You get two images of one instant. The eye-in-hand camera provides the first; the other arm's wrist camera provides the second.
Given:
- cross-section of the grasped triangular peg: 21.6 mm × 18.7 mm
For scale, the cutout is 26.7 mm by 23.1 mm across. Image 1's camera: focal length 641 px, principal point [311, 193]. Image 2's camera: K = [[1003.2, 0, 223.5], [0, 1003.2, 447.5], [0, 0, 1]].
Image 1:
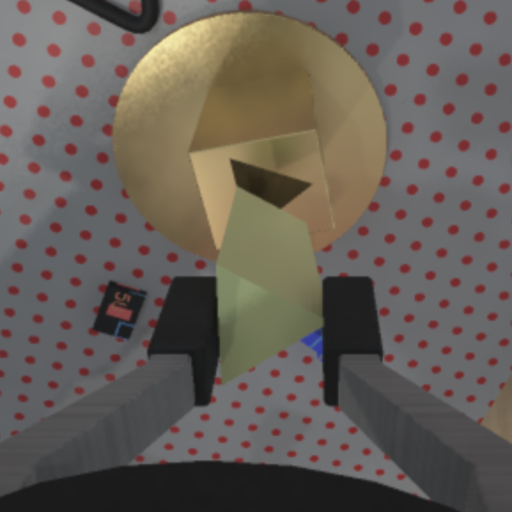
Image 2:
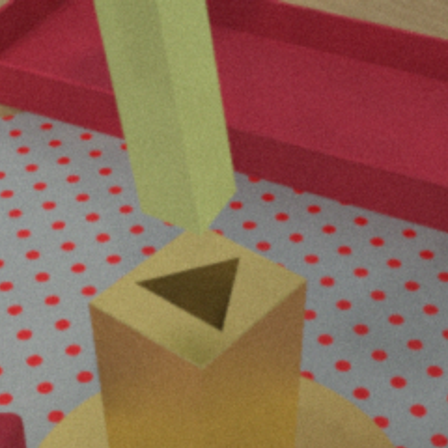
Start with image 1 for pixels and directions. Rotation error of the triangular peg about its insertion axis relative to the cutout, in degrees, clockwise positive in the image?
+10.1
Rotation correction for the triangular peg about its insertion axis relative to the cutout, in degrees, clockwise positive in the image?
-10.1
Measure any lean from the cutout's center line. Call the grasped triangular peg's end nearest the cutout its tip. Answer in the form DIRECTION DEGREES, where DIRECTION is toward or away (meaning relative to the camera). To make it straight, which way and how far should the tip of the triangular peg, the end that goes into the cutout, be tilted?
toward 15.6
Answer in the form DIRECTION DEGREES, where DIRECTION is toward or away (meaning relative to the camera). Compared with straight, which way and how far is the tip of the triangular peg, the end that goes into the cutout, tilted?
away 15.6
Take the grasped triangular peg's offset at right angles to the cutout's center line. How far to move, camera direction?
1 mm away from the camera.
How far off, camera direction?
1 mm too close to the camera.
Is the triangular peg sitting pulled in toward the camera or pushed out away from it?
Pulled in toward the camera, 1 mm.
